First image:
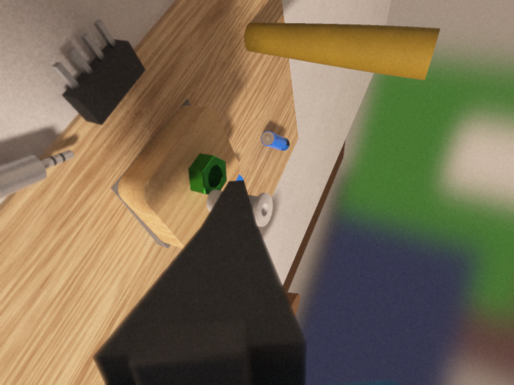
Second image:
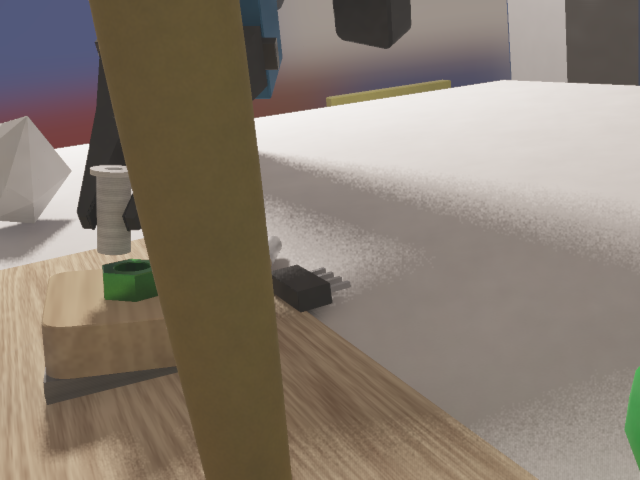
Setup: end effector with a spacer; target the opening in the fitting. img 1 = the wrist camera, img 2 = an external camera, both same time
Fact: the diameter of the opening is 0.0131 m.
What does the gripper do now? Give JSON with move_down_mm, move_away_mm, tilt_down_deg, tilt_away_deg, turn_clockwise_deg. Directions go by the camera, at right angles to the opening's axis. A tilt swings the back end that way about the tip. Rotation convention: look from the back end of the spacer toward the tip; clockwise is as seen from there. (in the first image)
{"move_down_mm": -13.5, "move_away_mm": 1.8, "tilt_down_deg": 3, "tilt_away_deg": 2, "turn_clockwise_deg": 0}

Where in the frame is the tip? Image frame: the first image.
(213, 201)

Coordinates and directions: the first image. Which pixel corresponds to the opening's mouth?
(215, 176)

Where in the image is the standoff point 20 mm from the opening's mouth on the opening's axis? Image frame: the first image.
(246, 182)

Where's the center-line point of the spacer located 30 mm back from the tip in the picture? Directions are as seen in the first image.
(261, 209)

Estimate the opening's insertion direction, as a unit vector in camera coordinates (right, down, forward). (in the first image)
[-0.87, -0.18, 0.46]

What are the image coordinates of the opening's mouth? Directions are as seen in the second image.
(132, 266)

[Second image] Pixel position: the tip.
(114, 250)

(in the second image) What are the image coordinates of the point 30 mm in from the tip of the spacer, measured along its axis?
(113, 173)

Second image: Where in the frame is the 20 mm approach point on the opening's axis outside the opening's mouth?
(129, 213)

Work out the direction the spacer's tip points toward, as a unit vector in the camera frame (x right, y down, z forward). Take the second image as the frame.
[-0.07, 0.97, 0.24]

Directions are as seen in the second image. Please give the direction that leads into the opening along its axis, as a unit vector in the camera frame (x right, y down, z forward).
[-0.01, 0.97, 0.23]

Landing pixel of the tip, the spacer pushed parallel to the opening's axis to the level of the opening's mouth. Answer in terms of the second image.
(114, 259)

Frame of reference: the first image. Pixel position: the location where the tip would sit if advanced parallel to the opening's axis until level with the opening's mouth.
(208, 199)
